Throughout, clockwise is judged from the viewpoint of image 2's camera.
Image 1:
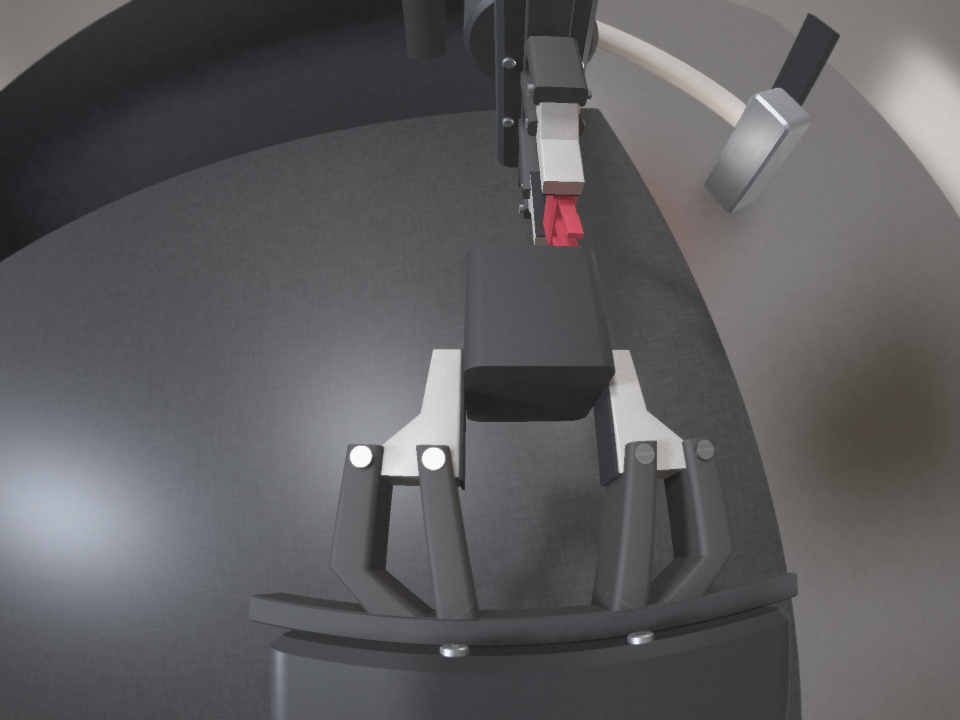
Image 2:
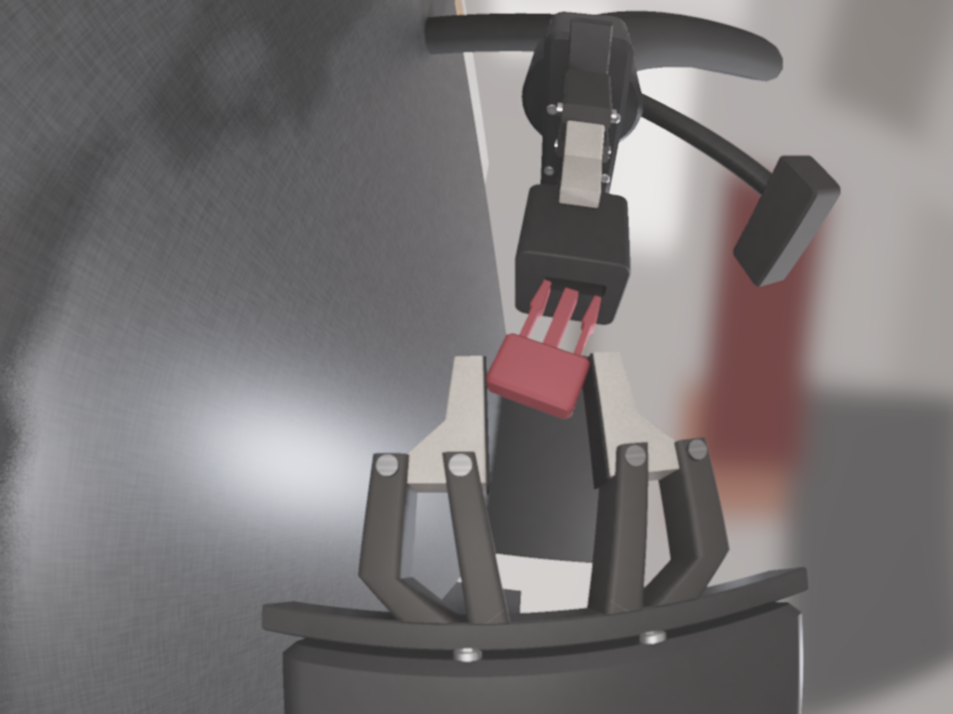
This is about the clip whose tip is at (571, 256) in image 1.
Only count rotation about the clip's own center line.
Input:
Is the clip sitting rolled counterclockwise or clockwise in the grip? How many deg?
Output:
4° counterclockwise

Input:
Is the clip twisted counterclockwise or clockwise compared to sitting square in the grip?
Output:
counterclockwise
